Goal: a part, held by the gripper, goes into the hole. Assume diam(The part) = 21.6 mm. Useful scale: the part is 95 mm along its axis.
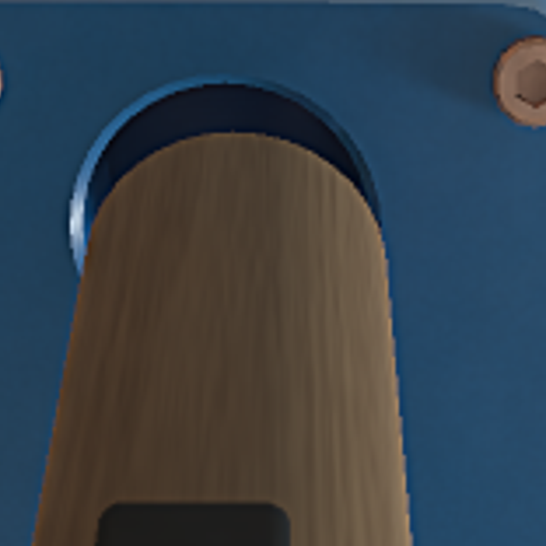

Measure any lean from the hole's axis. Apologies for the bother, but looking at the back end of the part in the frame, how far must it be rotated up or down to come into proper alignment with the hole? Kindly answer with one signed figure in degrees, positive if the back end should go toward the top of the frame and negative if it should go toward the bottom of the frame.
+8.7°

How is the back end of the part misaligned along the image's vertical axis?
Tilted down

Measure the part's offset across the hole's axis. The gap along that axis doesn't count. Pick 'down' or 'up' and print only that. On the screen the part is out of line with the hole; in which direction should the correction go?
up

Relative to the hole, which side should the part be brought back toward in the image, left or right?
Left

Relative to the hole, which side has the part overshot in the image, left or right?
Right
